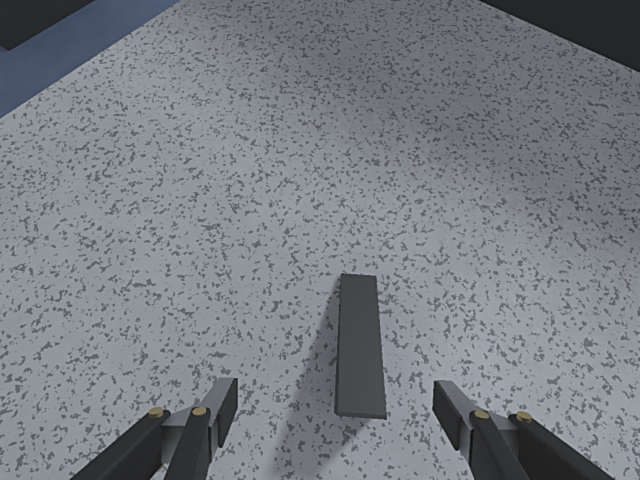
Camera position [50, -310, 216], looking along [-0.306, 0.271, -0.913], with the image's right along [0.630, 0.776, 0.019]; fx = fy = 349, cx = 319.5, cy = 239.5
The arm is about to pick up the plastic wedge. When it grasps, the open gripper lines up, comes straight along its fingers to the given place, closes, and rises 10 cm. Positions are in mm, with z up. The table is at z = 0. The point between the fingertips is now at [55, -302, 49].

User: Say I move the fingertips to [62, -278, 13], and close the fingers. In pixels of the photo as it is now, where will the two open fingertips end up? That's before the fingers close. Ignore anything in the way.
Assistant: [295, 373] and [451, 375]

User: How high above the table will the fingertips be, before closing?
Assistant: 13 mm

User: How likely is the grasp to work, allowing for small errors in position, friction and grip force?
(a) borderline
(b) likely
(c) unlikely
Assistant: b

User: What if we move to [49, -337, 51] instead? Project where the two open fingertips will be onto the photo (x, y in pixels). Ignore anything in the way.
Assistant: [155, 438] and [364, 440]

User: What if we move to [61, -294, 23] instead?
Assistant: [267, 393] and [435, 395]
